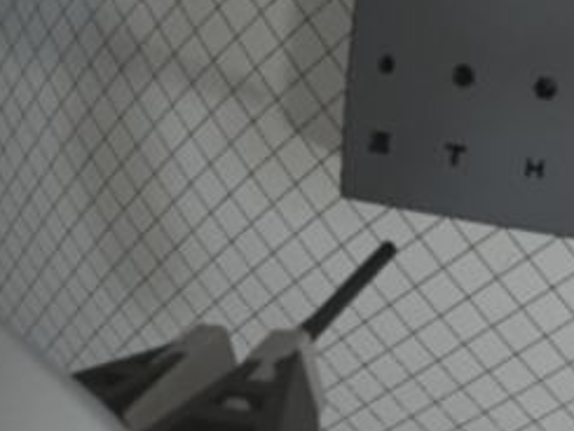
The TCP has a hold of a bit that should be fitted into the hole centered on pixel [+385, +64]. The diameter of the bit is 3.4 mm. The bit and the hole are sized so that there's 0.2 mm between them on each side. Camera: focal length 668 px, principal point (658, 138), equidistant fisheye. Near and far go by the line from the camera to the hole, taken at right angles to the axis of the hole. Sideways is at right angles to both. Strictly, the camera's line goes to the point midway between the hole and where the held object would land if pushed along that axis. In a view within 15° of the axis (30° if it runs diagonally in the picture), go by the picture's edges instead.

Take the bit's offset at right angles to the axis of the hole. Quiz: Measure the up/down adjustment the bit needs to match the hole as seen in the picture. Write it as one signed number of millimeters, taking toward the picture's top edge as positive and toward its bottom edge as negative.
+28.8 mm
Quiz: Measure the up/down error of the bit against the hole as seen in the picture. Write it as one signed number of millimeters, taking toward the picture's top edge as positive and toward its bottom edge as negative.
-28.8 mm
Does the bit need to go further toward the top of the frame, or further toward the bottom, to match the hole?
Further toward the top
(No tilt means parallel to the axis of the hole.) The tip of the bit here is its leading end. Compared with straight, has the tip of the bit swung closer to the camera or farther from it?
closer
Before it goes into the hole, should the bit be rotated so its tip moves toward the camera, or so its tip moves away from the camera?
It should be rotated so its tip moves away from the camera.
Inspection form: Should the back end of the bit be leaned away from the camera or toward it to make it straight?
The back end should be leaned 23.3° toward the camera.
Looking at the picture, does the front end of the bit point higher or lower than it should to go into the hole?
higher
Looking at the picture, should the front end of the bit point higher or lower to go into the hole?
lower
